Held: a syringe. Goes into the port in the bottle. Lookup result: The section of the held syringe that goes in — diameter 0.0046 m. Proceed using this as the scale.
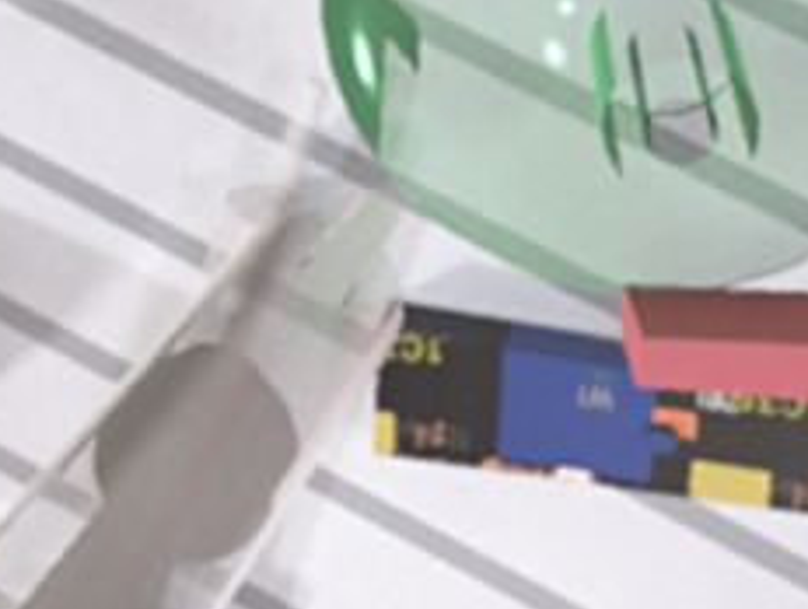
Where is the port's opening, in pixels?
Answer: (680, 131)
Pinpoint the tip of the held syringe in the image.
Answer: (381, 208)
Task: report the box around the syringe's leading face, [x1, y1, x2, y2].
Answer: [360, 187, 402, 229]
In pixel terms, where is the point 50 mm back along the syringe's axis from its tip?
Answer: (200, 448)
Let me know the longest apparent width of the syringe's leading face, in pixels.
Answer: 44 px
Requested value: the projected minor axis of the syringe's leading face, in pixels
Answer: 40 px
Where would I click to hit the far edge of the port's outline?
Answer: (682, 165)
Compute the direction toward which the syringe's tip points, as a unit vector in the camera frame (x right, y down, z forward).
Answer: [0.37, -0.19, 0.91]
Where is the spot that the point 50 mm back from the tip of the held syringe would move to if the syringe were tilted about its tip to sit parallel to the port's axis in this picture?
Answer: (362, 535)
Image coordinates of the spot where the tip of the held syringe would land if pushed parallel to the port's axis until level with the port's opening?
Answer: (382, 197)
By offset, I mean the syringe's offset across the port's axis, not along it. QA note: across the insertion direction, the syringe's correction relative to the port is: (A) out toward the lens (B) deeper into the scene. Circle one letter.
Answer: A
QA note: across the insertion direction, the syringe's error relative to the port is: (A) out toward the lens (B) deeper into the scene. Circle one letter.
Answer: B
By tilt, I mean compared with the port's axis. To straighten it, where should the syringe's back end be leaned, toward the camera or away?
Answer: It should be leaned away from the camera.
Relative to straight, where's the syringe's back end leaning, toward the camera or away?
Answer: It's leaning toward the camera.
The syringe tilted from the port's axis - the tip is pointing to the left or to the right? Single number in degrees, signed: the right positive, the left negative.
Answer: 12
